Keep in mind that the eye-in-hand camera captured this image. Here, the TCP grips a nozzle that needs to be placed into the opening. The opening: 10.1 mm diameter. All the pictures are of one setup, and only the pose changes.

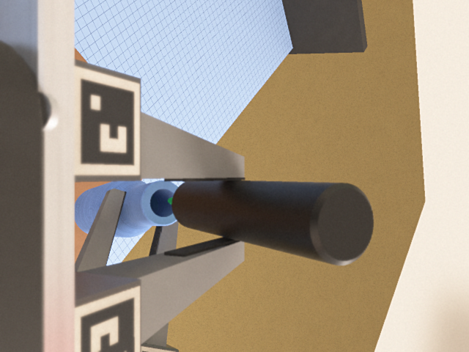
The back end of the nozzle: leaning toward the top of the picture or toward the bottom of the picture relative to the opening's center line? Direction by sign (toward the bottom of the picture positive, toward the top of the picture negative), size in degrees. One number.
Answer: 6

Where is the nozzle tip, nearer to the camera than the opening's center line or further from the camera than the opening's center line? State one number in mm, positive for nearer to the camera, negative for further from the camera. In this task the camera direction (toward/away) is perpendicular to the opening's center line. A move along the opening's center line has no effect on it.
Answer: -1.5

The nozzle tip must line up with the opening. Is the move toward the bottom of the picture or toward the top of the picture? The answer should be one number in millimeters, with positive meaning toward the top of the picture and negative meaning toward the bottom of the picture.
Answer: -0.5

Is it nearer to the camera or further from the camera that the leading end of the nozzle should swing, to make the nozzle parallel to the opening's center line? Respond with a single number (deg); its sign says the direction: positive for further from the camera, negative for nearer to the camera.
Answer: -1
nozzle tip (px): (170, 200)
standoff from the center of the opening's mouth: 2.8 mm

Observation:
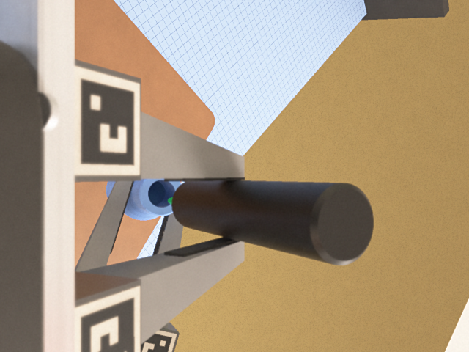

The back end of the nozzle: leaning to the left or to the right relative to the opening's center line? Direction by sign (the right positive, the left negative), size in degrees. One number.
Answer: 10

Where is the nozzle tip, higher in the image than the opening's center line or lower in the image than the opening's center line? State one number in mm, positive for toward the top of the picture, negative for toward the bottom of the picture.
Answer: -2.3

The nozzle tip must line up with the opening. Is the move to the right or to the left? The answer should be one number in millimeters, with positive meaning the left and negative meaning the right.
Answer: 1.6

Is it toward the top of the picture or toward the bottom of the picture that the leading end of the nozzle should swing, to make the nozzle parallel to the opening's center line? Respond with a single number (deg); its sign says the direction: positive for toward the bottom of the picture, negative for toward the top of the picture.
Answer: 1
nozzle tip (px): (170, 200)

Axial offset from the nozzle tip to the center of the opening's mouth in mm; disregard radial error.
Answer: Unclear from nearly end-on: roughly 0 to 12 mm. A side view would help.

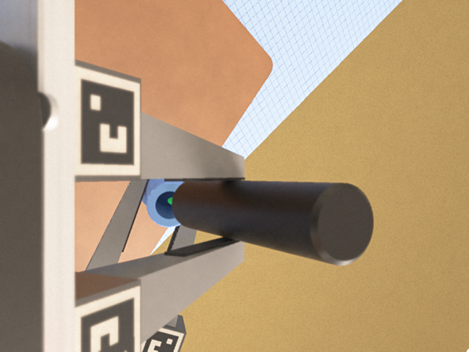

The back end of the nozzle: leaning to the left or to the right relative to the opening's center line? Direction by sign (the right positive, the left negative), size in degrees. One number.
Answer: 18

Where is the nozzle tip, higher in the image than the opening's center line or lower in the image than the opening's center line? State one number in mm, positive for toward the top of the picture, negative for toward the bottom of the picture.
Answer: 1.8

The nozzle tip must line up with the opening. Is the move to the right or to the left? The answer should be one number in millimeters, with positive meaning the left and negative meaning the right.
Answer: 0.2

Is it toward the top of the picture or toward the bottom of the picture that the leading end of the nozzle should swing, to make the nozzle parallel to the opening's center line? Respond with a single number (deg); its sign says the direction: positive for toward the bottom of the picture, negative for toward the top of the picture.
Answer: -8
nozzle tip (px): (170, 200)

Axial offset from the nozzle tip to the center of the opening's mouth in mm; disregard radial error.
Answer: Unclear from nearly end-on: roughly 0 to 5 mm. A side view would help.

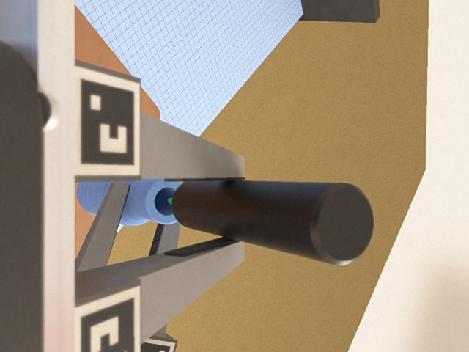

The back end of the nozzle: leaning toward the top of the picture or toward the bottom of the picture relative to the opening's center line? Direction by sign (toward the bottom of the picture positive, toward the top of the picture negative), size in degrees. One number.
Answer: 0

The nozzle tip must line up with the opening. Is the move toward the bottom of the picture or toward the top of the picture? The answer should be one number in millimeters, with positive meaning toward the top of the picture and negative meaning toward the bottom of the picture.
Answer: -0.4

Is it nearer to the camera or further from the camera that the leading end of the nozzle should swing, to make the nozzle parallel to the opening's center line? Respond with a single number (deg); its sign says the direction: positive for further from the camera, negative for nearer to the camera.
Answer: 0
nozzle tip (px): (170, 200)
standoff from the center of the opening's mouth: 2.2 mm

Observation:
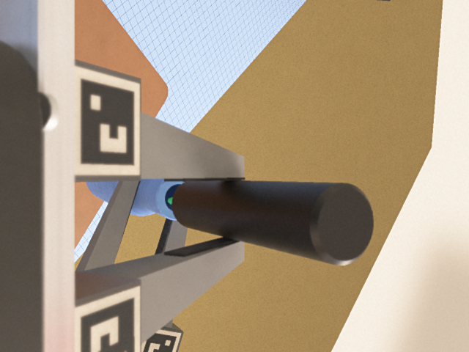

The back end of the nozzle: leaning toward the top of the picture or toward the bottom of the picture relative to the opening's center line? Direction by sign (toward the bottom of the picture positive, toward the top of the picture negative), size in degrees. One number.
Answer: -4

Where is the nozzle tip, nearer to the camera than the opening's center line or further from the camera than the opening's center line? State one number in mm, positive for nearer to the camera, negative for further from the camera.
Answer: 3.3

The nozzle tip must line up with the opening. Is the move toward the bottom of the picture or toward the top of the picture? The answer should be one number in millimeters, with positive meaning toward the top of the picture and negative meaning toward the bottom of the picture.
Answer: 1.7
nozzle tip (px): (170, 200)
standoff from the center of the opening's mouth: 1.7 mm
